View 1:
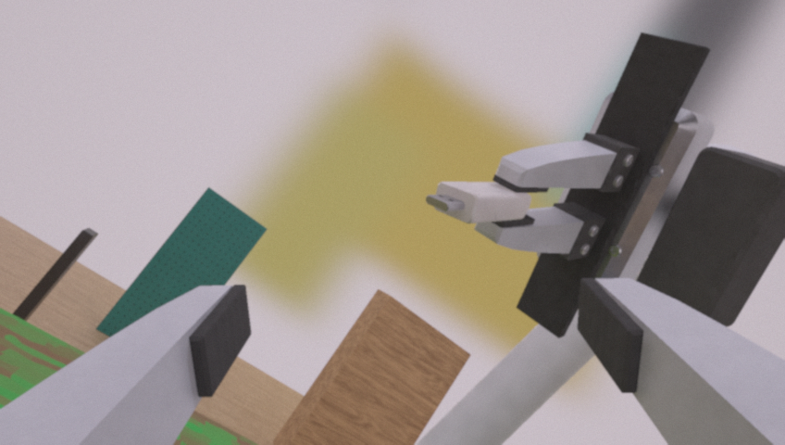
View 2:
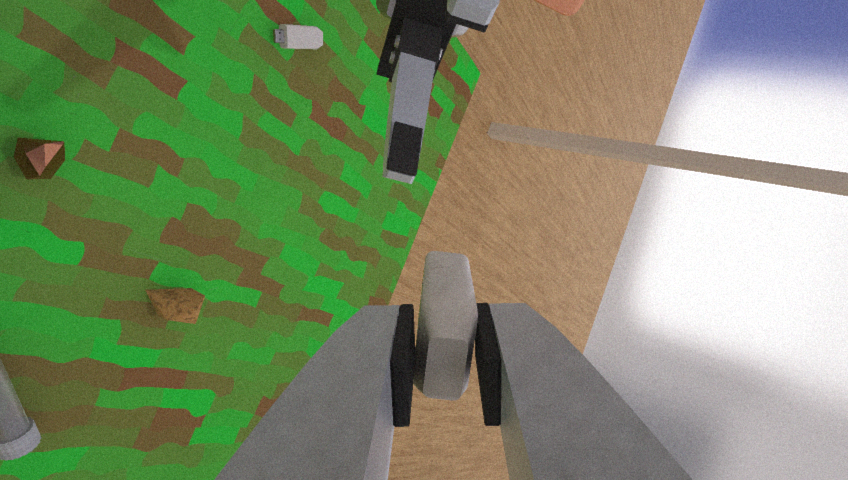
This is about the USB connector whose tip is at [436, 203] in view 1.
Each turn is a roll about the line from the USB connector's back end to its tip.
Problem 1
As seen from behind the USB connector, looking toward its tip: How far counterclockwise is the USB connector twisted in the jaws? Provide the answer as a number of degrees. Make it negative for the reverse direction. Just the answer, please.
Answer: -8
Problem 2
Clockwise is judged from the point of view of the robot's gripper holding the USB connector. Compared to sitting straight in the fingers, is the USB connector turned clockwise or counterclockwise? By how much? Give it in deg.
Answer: Clockwise, 8 degrees
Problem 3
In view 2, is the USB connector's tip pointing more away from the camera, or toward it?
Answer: Away
